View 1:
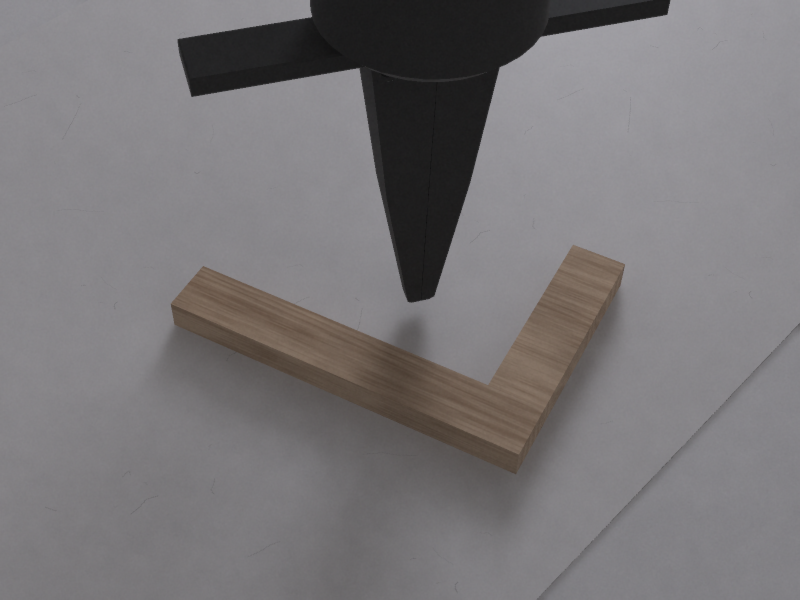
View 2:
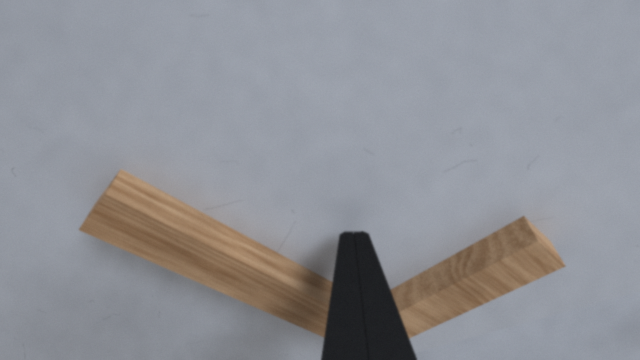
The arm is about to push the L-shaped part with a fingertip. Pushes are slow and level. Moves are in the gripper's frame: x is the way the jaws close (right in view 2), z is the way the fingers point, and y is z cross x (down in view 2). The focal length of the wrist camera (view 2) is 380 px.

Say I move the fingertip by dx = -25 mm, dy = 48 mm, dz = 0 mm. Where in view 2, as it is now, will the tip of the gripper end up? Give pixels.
(289, 314)

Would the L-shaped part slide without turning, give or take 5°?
No.

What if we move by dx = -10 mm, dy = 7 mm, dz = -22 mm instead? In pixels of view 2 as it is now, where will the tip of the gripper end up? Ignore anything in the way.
(324, 310)
